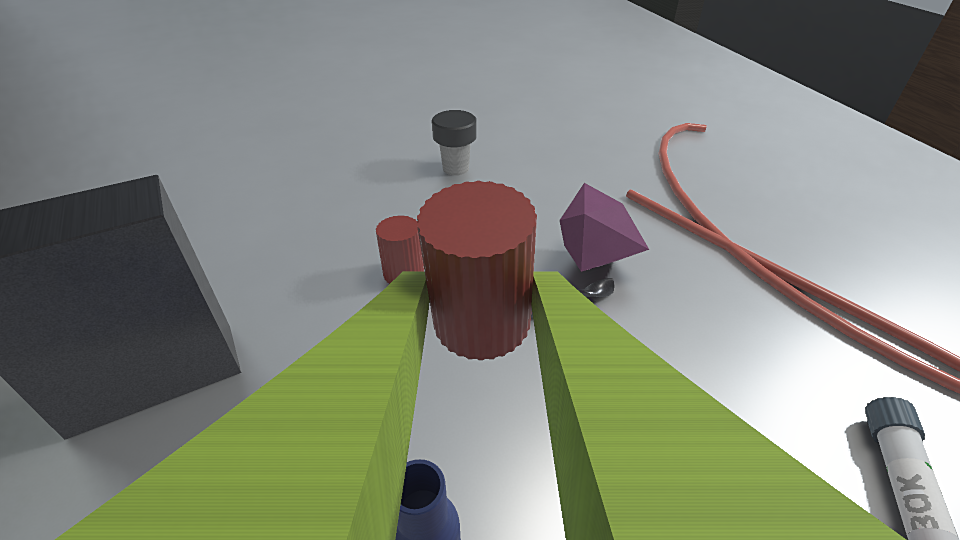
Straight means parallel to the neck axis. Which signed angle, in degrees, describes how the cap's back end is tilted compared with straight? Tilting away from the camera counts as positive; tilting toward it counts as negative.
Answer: -5°

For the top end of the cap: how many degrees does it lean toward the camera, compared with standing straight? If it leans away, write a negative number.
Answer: +5°

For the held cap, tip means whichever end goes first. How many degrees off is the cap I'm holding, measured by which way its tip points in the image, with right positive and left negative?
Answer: 3°

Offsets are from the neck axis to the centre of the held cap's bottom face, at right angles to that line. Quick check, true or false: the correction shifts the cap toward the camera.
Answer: True

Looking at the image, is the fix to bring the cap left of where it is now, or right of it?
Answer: The fix is to bring it left.
